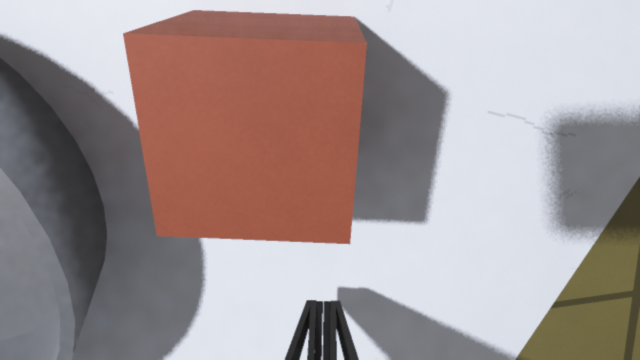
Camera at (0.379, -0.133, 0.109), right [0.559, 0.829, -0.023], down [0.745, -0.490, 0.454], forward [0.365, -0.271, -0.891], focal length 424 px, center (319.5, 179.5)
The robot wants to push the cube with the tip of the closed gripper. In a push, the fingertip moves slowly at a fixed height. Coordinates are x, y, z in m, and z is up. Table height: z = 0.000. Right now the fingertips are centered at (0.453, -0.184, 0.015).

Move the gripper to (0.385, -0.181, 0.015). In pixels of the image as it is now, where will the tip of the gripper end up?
(170, 117)

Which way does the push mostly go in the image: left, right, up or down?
up

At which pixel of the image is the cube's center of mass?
(264, 116)

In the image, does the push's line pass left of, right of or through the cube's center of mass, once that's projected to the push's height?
Left of it

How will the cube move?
It slides, and turns clockwise by about 35° (seen from above).

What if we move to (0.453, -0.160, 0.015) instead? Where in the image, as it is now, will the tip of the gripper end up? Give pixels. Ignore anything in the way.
(393, 274)
